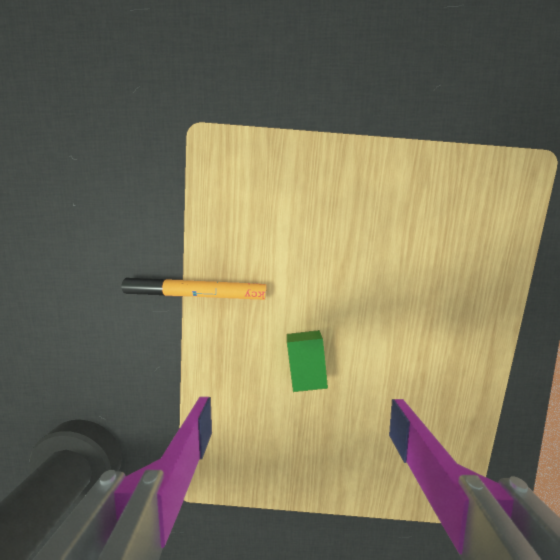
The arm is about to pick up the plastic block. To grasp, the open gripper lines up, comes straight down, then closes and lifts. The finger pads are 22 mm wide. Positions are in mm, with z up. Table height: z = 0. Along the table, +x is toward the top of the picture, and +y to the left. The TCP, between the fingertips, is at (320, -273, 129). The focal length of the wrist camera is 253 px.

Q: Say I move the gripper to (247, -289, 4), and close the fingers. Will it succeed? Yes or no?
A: No
